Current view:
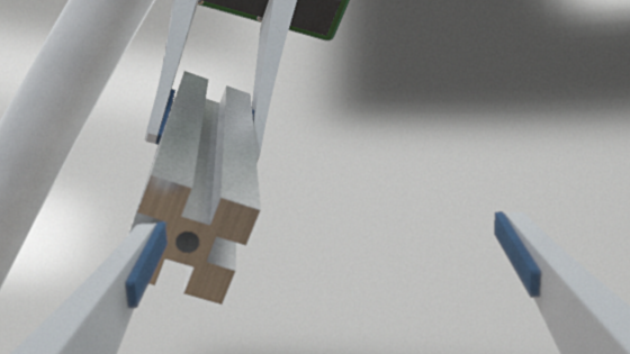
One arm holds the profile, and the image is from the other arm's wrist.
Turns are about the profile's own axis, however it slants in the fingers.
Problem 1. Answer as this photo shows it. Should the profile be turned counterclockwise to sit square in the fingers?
yes
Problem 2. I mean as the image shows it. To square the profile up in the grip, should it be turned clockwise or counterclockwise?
counterclockwise
